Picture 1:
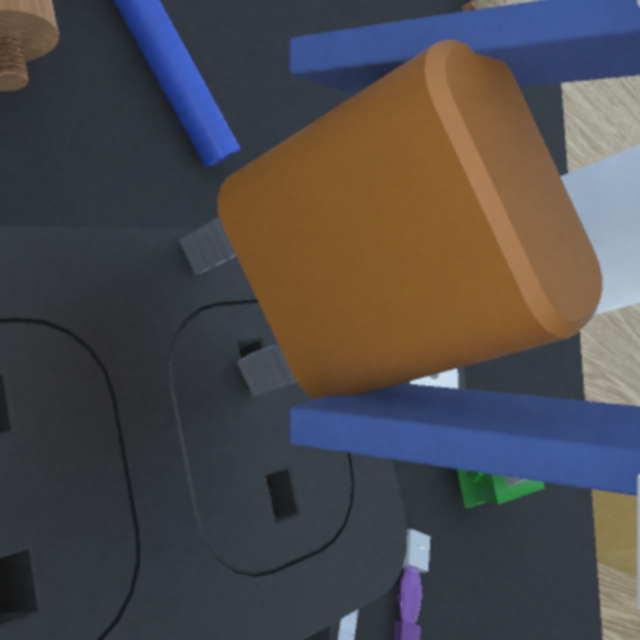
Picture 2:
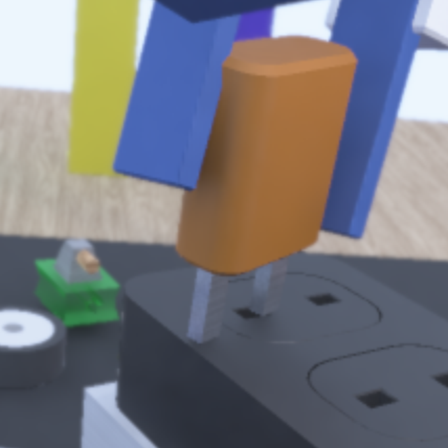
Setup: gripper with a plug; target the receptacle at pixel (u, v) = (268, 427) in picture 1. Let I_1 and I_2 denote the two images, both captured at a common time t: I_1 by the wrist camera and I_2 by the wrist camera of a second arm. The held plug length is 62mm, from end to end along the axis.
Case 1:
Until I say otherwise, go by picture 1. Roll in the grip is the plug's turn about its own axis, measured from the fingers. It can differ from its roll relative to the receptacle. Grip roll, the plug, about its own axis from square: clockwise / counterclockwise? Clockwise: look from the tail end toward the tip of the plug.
Counterclockwise

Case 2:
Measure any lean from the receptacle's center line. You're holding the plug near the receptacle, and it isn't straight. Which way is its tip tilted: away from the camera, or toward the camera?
away

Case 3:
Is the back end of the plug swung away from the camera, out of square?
No

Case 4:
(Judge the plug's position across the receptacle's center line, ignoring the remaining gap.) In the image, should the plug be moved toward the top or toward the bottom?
Bottom

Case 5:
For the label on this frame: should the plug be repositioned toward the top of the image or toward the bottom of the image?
Bottom

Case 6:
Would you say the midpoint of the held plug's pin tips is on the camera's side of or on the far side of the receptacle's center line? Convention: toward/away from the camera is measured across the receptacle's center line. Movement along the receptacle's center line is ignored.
Camera's side

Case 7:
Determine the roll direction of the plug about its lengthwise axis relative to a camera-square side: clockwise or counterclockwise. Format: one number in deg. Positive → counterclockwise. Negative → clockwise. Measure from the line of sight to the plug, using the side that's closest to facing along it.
2

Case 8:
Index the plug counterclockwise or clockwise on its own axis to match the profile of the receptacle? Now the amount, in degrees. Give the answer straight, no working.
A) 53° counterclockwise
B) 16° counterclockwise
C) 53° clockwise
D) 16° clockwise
D
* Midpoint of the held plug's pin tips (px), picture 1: [223, 314]
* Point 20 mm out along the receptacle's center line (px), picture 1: [355, 404]
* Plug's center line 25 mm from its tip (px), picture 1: [320, 271]
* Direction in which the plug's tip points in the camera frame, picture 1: [-0.70, 0.31, 0.65]
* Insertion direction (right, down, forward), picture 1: [-0.74, 0.31, 0.60]
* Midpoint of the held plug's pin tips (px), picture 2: [234, 324]
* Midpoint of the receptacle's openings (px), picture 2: [288, 305]
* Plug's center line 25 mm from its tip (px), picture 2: [252, 223]
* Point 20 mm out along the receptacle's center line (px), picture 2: [300, 227]
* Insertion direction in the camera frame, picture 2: [-0.10, 0.88, 0.46]
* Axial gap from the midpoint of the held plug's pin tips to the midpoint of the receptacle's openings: 1 mm
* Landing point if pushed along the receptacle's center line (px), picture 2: [234, 326]
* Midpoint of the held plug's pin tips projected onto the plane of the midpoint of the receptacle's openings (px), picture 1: [221, 315]

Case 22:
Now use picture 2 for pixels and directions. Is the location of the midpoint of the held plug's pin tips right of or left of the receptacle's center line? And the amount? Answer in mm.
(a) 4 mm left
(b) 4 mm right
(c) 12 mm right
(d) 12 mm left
d

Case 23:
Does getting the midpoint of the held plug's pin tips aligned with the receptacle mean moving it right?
Yes
